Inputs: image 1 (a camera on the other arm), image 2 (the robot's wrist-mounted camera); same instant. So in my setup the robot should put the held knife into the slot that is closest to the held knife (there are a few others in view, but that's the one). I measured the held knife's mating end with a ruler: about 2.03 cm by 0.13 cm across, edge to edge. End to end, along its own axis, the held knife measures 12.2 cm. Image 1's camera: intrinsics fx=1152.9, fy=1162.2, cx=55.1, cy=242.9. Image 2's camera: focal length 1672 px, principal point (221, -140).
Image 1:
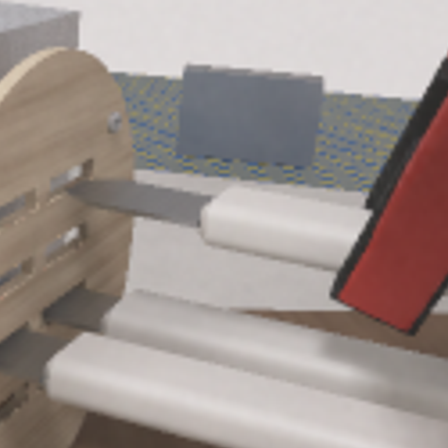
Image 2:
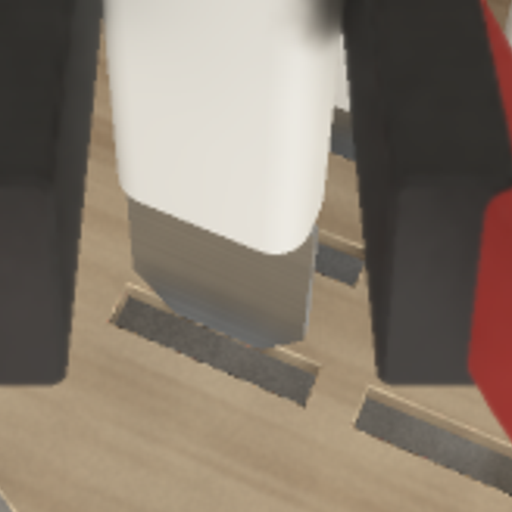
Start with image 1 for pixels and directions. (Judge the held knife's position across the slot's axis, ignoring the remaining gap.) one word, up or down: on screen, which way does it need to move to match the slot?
up

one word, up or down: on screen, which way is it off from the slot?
down

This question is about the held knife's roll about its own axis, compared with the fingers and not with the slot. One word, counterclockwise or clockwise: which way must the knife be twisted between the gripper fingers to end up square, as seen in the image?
counterclockwise

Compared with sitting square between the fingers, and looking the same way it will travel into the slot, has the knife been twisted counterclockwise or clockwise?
clockwise
